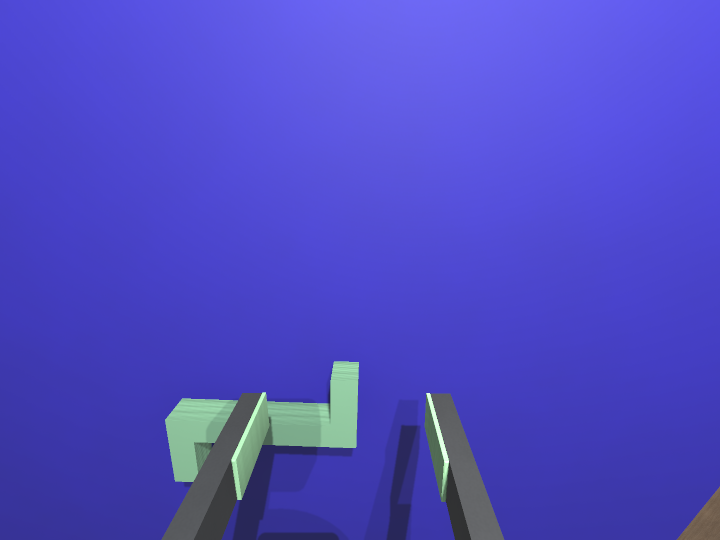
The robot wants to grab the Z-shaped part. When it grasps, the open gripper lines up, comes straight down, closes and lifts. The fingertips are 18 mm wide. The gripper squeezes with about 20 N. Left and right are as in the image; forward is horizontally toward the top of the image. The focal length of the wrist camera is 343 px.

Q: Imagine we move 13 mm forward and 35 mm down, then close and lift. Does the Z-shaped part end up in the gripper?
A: No.

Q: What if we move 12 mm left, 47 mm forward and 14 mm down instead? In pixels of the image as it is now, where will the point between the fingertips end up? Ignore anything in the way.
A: (320, 301)
